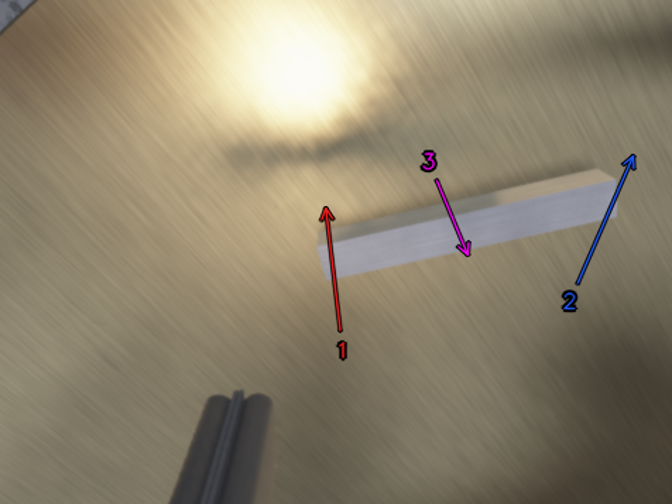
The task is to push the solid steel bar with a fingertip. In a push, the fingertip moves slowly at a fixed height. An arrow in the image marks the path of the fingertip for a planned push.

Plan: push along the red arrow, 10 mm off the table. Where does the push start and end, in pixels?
From [340, 330] to [325, 208]

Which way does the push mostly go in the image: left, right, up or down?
up

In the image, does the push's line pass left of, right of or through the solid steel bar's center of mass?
Left of it

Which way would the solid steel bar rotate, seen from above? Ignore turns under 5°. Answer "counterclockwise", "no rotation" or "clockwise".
clockwise
